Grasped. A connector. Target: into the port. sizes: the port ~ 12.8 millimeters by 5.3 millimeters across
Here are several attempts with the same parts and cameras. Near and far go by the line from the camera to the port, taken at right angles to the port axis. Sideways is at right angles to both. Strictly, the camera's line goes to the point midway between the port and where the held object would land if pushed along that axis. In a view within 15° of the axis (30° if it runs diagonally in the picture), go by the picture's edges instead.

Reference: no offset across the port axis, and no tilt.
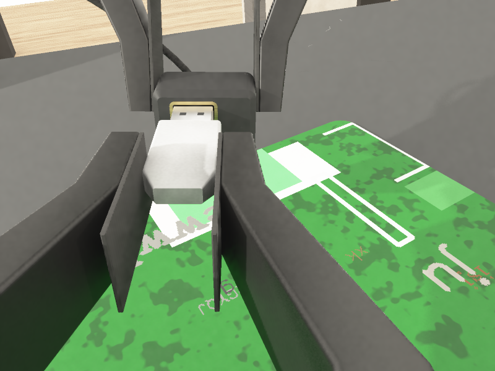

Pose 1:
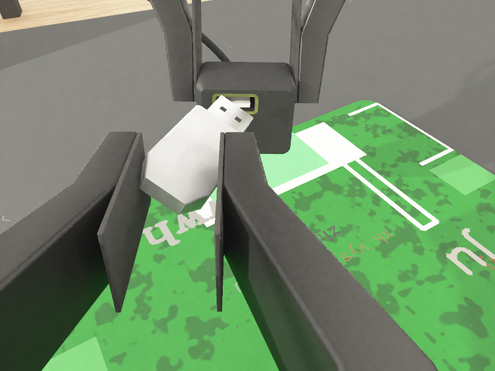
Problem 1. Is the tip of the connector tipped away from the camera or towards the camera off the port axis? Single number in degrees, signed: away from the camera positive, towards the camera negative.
1

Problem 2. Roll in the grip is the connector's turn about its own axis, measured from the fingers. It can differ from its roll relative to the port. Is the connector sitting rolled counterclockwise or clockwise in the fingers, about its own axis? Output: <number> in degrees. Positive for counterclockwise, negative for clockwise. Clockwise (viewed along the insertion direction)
-28

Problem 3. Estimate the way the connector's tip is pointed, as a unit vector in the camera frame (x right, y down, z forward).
[0.35, -0.57, 0.75]

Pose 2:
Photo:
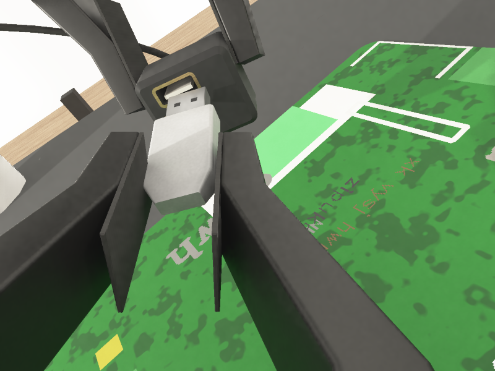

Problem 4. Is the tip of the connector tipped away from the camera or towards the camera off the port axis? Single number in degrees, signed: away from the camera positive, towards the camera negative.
-9

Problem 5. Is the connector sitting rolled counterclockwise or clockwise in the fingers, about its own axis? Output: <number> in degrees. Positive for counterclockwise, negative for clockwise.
18

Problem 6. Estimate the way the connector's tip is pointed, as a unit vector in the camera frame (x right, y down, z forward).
[-0.05, -0.69, 0.72]

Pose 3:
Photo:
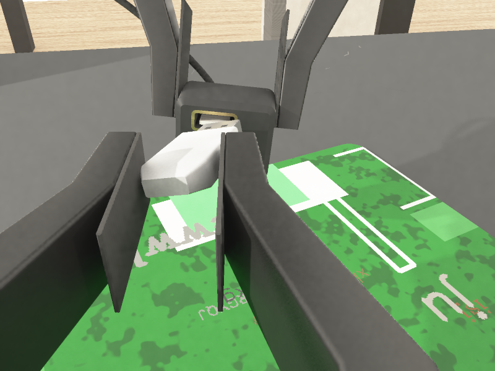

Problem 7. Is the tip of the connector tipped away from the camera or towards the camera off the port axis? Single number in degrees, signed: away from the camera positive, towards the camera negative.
4

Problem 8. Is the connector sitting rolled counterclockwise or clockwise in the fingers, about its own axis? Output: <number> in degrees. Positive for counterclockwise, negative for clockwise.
12

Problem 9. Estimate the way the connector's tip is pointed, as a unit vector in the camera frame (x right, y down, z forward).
[0.24, -0.41, 0.88]

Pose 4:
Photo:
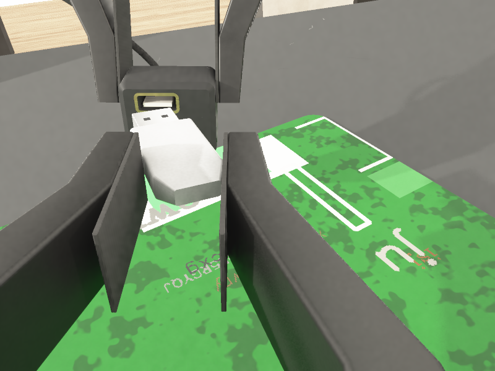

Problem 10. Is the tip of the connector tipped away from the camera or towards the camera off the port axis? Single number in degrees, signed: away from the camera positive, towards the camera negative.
10

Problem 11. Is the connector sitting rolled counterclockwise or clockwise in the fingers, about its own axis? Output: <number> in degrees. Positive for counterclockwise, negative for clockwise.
0

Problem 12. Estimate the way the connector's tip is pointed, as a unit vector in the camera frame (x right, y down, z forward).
[-0.40, -0.51, 0.76]

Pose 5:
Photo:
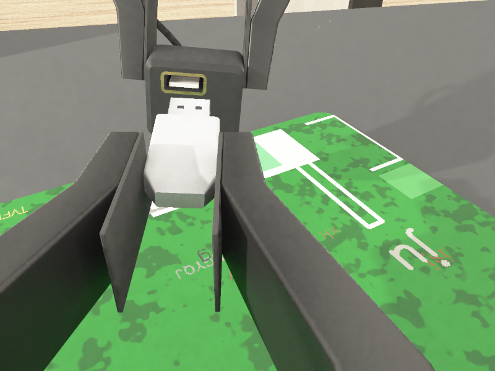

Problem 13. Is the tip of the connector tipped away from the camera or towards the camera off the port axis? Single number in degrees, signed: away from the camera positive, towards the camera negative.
-5

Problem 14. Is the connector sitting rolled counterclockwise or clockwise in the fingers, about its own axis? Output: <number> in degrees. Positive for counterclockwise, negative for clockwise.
-4

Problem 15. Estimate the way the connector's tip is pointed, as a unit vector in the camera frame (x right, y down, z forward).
[-0.05, -0.63, 0.77]

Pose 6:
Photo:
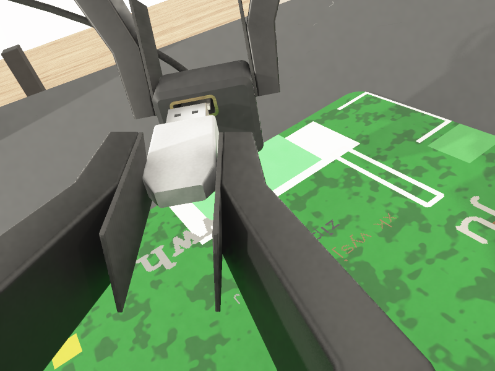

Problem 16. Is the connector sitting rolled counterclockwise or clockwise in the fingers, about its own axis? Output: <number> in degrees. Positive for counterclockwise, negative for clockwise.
10

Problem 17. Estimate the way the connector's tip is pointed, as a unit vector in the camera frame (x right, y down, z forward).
[-0.07, -0.57, 0.82]

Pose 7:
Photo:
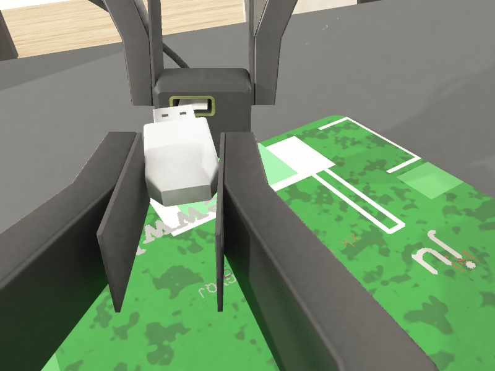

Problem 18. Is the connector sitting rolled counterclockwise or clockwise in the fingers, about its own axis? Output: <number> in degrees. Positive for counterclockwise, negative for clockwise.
3

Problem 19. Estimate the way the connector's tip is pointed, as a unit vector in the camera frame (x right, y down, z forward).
[-0.20, -0.56, 0.81]
